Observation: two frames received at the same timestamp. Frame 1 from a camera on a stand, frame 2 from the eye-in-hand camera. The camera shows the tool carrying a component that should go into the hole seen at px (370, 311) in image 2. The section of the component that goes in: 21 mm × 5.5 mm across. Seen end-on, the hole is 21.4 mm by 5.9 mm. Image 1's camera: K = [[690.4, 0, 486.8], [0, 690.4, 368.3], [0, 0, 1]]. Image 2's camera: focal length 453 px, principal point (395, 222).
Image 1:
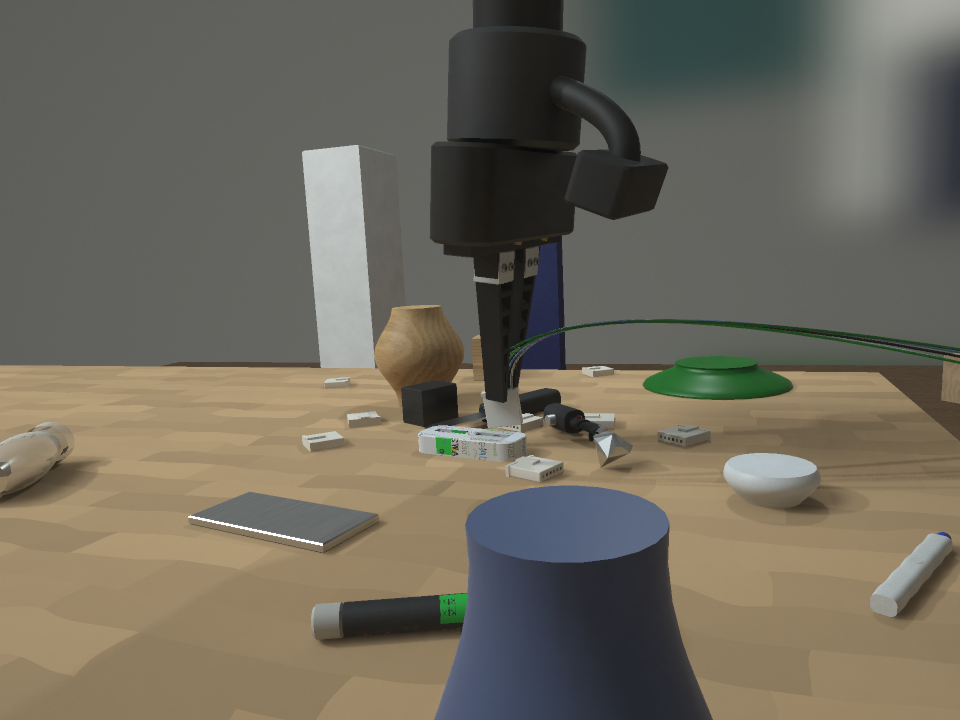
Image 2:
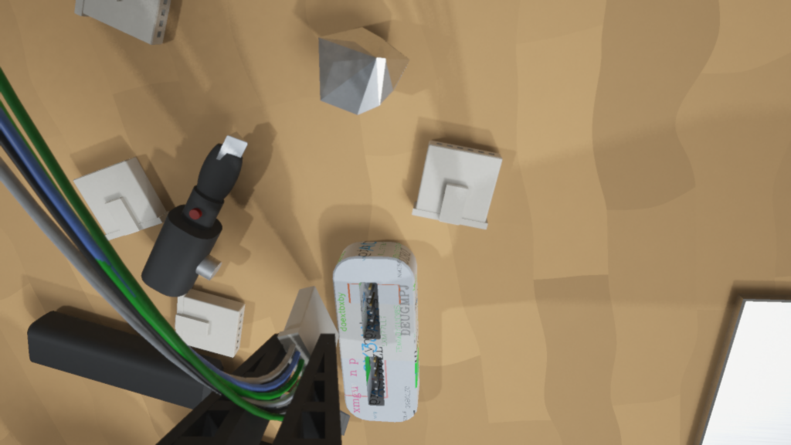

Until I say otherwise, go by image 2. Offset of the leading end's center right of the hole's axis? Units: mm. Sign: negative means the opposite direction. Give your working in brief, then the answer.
Leading end at (319, 312), hole at (370, 311)
Gap along the axis ≈ 1.9 mm
Pushed straight in, it lands at (321, 309)
Its miss has a component of 46.6 px left
Scale that way ≈ 3.13 px/mm
Offset = 46.6 / 3.13 = 14.9 mm
=> -14.9
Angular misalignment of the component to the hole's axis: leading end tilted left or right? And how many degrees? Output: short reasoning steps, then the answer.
Leading end at (319, 312)
20 mm back along its center line: (305, 359)
If it were straight, that would be at (300, 353)
The difference has a component of 6.7 px right
At about 3.6 px/mm, that's 6.7 / 3.6 = 1.9 mm
Its rear end leans asin(1.9 / 20) = 5° that way, so its leading end points left
=> 5° left
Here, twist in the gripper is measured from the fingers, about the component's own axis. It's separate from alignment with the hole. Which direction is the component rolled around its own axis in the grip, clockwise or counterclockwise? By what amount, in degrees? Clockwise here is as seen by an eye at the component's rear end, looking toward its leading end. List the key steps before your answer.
Across its leading end, its midline runs from (311, 314) to (327, 310)
Square in the fingers, that would run from (311, 312) to (328, 312)
So it's rolled about 16° counterclockwise
=> 16° counterclockwise
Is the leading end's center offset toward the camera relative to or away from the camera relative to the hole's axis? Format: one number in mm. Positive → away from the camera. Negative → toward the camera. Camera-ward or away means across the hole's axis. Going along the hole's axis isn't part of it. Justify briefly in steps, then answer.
Image 2: leading end at (319, 312), hole at (370, 311)
Image 1: leading end at (505, 425), hole at (492, 434)
Let g be the gap along the axis, d the offset away from image 2's camera, and s the offset to the right in image 2
s ≈ -14.9 mm
In image 2 it looks 4.6 mm out along the axis: 0.58 g + 0.81 d + 0.07 s = 4.6
In image 1 it looks 5.3 mm out along the axis: 0.97 g + 0.2 d - 0.16 s = 5.3
Solving: g = 1.8 mm, d = 5.6 mm
=> 5.6
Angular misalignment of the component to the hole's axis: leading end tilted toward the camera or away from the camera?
Toward
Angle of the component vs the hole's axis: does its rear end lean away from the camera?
Yes
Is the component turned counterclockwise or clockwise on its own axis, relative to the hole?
Counterclockwise
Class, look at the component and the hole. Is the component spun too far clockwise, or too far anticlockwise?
anticlockwise
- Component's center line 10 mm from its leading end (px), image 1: (502, 409)
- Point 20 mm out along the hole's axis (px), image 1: (491, 401)
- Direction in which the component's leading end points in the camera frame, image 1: [0.17, 0.97, 0.16]
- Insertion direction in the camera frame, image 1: [0.05, 0.99, 0.16]
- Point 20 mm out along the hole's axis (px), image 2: (358, 352)
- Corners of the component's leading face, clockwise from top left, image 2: (298, 288), (315, 285), (339, 335), (324, 338)
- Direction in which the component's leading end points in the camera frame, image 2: [0.05, -0.48, 0.87]
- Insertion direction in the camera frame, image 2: [0.11, -0.39, 0.92]
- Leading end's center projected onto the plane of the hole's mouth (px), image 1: (505, 428)
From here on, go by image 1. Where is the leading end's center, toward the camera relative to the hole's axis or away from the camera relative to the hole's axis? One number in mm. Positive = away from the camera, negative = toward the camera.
13.8
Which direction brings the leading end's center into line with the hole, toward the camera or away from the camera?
Toward
